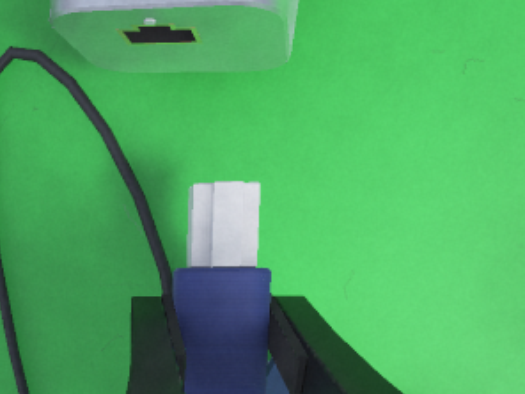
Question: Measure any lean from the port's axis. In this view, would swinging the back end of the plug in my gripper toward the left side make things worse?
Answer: No

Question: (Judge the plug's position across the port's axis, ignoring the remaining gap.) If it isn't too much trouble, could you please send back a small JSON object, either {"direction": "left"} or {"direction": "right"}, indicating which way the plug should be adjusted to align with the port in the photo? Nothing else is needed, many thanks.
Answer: {"direction": "left"}

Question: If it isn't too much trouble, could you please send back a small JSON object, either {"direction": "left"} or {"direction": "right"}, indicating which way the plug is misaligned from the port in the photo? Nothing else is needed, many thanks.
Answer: {"direction": "right"}
